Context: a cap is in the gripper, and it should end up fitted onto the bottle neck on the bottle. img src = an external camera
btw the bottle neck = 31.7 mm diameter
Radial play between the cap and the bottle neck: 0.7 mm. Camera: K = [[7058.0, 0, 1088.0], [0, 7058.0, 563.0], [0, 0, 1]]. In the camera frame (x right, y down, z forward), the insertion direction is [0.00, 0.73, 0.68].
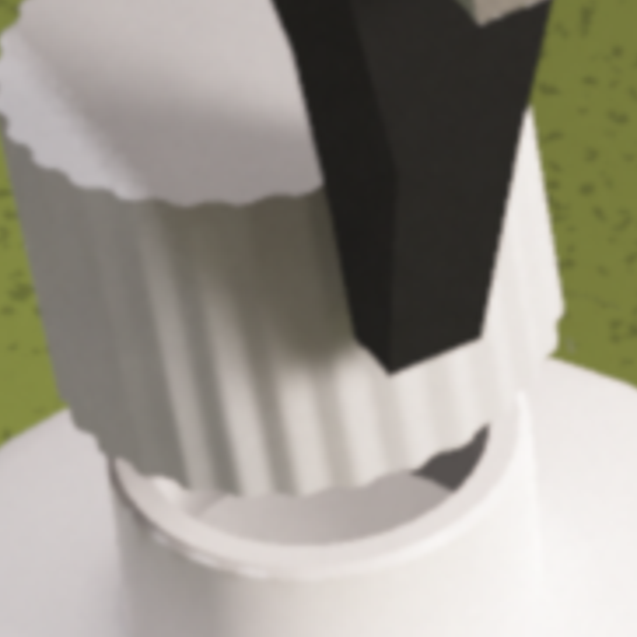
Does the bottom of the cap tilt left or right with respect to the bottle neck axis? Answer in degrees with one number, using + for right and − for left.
+4
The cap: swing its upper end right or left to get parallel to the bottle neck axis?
Right
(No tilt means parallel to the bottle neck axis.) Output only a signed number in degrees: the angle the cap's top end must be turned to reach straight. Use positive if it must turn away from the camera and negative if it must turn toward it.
-3
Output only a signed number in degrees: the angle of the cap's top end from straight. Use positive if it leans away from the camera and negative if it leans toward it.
3
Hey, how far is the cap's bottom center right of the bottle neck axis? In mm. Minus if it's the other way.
0
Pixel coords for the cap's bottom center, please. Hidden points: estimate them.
x=308, y=334
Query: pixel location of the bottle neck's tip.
x=317, y=429
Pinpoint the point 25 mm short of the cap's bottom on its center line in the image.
x=255, y=61
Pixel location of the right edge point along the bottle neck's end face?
x=519, y=409
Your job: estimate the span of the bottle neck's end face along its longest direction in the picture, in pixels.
408 px
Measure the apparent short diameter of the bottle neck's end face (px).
267 px
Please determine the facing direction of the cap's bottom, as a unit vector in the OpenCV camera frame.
[0.08, 0.76, 0.64]
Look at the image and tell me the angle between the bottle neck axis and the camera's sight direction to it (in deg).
49 deg
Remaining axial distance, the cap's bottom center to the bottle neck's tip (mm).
9 mm
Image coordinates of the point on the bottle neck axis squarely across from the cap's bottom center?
x=307, y=334
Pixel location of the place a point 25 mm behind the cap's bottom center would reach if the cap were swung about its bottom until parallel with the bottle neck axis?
x=281, y=70
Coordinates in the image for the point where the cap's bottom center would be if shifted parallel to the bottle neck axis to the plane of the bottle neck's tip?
x=318, y=428
